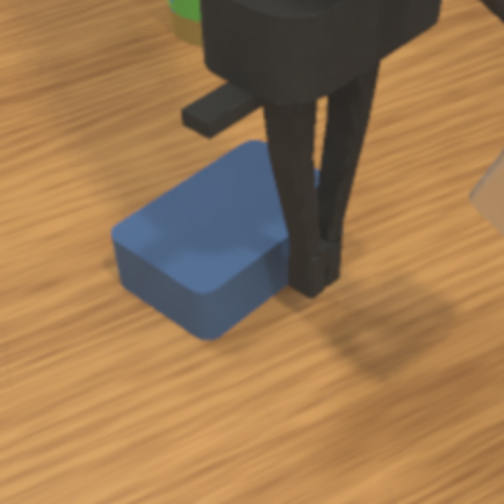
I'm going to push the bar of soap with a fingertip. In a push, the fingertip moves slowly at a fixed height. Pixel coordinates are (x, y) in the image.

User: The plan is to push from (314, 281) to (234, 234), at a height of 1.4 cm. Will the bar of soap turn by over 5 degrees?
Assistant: No
